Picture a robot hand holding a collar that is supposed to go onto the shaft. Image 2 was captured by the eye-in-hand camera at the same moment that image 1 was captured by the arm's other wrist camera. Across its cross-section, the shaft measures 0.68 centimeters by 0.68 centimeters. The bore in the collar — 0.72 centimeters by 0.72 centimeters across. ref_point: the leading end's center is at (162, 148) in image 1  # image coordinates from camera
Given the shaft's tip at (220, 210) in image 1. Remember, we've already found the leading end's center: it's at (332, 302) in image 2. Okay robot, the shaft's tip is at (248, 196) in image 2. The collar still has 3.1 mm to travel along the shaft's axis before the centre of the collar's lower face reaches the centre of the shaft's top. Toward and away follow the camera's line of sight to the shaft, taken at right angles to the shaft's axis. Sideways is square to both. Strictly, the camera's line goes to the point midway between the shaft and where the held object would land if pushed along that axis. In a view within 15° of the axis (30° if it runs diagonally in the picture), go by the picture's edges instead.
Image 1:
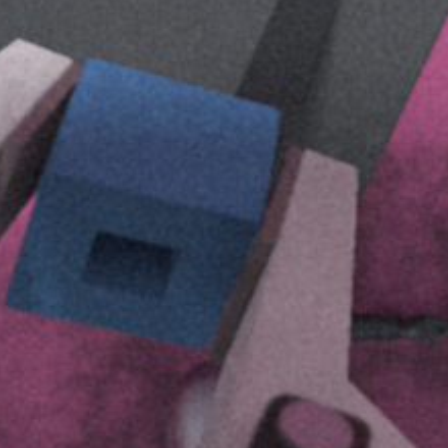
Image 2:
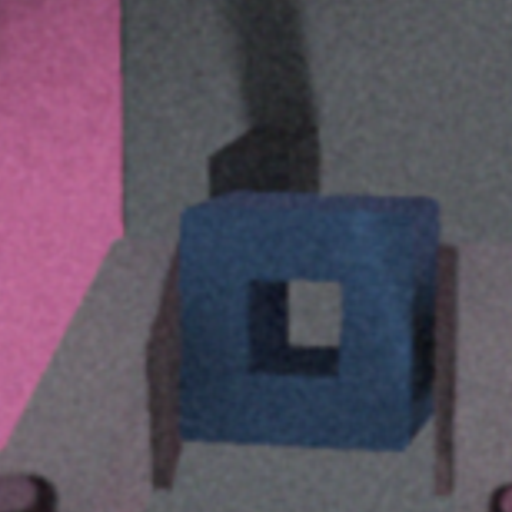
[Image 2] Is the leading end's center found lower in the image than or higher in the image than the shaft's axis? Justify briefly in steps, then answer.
Leading end at (332, 302), shaft at (248, 196)
Gap along the axis ≈ 3.1 mm
Pushed straight on, it lands at (334, 297)
Its miss has a component of 100.3 px down in the image
Scale that way ≈ 11.85 px/mm
Offset = 100.3 / 11.85 = 8.5 mm
Answer: lower
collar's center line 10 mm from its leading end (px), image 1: (140, 230)
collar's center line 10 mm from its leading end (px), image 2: (305, 320)
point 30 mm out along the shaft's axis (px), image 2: (203, 240)
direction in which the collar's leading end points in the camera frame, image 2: [0.17, -0.02, 0.98]
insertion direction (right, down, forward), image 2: [0.03, -0.03, 1.00]
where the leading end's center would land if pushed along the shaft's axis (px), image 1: (173, 127)
